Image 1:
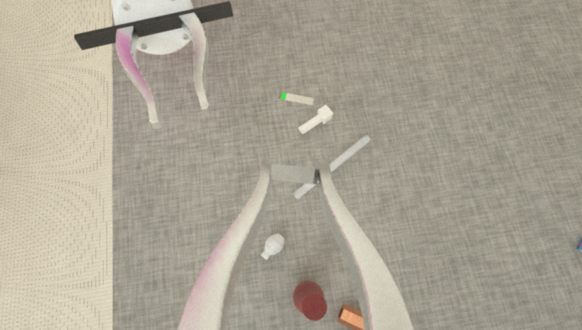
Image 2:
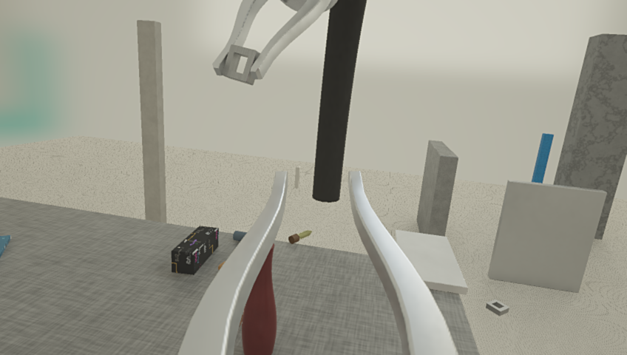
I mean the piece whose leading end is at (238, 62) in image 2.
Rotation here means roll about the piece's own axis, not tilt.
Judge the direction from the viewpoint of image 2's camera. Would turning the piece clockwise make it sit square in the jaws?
no
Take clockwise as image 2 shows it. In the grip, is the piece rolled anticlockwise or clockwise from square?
clockwise
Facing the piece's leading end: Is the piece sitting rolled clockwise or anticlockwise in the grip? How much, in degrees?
clockwise, 9°
